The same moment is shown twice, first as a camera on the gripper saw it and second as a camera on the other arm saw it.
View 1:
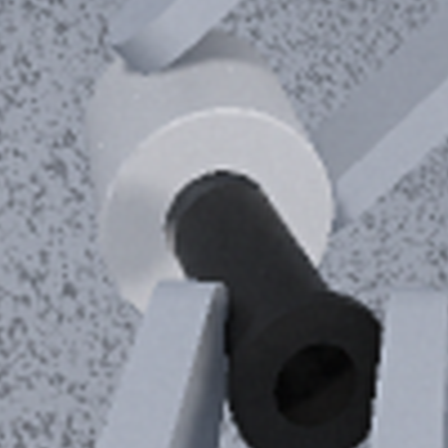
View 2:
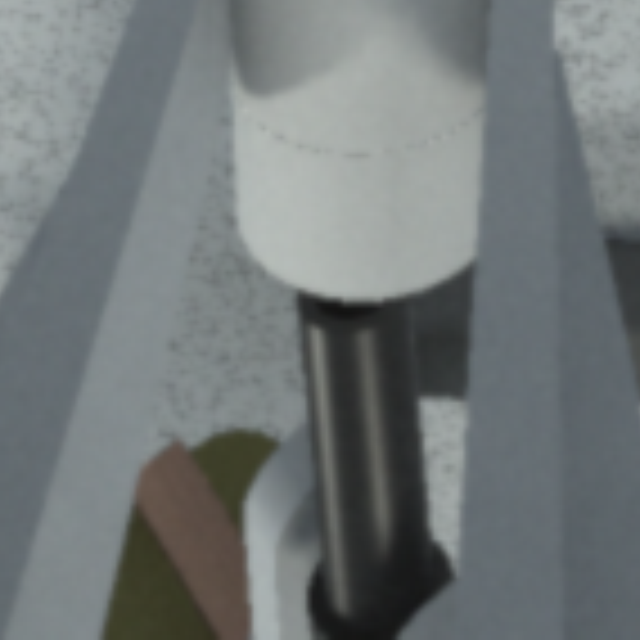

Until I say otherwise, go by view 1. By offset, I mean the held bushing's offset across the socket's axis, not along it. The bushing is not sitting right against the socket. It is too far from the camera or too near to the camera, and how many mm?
Too near to the camera, by 2 mm.

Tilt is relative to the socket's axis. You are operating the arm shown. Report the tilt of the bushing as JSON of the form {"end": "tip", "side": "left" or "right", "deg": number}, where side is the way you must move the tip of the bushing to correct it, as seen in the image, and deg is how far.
{"end": "tip", "side": "right", "deg": 5}

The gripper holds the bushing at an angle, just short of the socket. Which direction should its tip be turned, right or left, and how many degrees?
Right, 5 degrees

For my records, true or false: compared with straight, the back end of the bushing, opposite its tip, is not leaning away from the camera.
False

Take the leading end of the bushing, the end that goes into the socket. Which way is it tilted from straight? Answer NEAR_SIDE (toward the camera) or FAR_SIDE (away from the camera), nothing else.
NEAR_SIDE

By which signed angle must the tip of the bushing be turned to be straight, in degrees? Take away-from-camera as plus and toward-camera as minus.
+2°
